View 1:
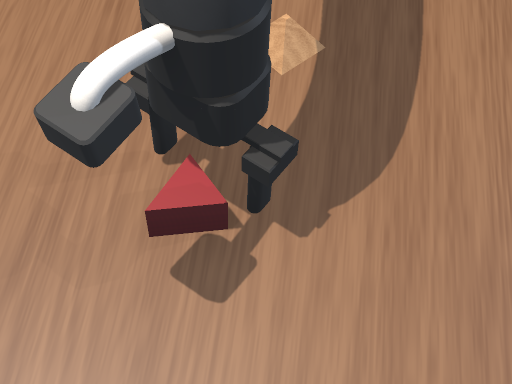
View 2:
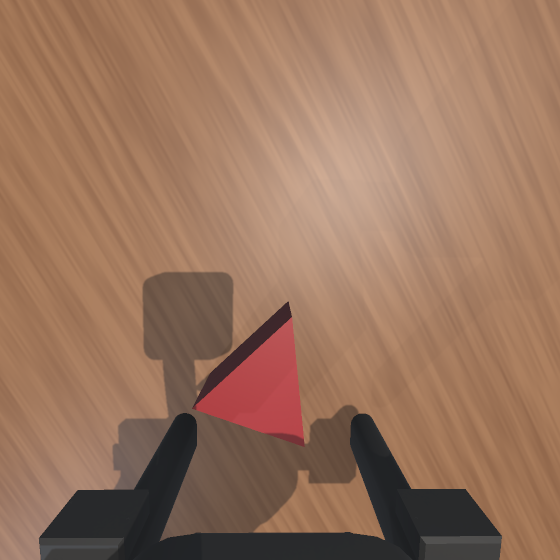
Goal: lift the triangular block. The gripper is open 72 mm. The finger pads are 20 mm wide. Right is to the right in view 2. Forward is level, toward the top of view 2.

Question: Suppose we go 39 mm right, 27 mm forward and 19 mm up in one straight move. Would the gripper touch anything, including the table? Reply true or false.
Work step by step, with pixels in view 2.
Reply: Path of the gripper's tip: (274, 431) to (369, 396)
Height above the table: 12 mm to 31 mm
After 21 mm, a finger hits the triangular block at (219, 399).
Answer: true
